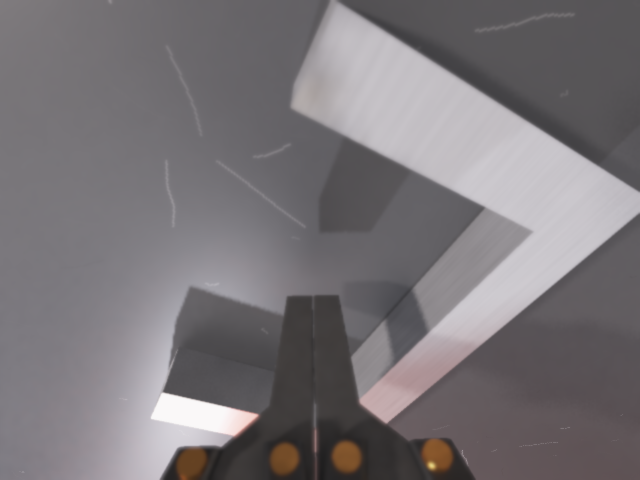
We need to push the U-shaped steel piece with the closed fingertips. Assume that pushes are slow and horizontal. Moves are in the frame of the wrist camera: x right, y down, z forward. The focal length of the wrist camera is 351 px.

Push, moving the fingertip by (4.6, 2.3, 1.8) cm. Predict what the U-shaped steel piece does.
It slides along with almost no turn.
